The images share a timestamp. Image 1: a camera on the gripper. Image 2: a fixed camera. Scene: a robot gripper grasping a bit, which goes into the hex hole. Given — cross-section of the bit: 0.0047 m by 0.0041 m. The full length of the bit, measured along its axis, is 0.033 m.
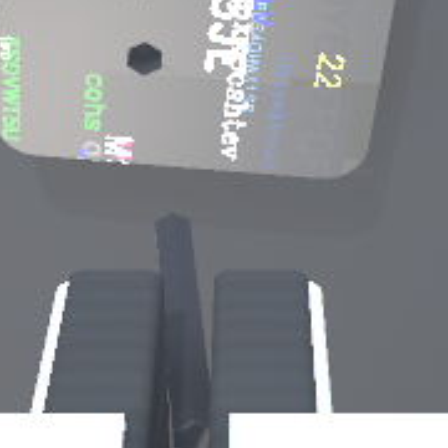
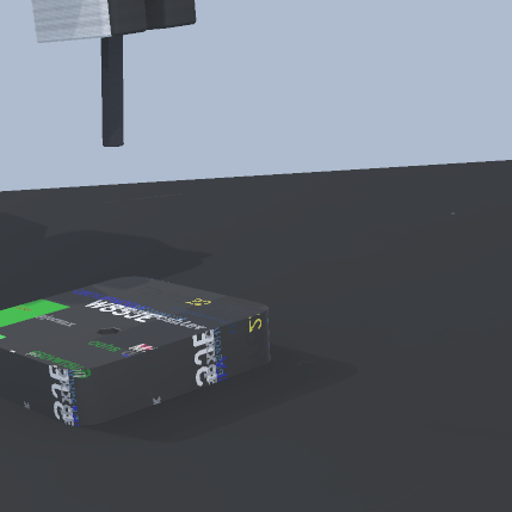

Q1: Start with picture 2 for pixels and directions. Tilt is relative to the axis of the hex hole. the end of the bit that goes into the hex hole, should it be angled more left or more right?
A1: right
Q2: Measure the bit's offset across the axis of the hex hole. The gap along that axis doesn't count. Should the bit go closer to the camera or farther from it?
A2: Closer
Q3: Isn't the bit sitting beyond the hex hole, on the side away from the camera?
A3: Yes
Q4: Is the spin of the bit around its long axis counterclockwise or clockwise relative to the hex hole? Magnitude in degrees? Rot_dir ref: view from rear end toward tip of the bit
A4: 6° counterclockwise
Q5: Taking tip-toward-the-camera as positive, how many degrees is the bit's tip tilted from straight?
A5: 5 degrees
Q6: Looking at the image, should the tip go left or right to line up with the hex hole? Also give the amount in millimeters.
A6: 5.0 mm left
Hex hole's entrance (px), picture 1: (144, 59)
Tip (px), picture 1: (172, 227)
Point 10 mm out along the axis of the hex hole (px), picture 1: (139, 94)
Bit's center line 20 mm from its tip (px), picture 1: (184, 342)
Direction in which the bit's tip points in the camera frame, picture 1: [-0.11, -0.51, 0.85]
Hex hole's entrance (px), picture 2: (108, 331)
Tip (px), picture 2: (113, 146)
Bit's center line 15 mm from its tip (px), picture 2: (112, 73)
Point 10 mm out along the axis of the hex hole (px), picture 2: (104, 287)
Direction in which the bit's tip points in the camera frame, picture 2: [0.02, 0.96, 0.29]
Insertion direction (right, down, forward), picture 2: [0.11, 0.93, 0.36]
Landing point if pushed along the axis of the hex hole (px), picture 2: (129, 324)
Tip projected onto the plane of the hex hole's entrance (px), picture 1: (187, 61)
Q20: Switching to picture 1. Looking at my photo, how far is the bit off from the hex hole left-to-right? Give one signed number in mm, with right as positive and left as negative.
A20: +6.2 mm
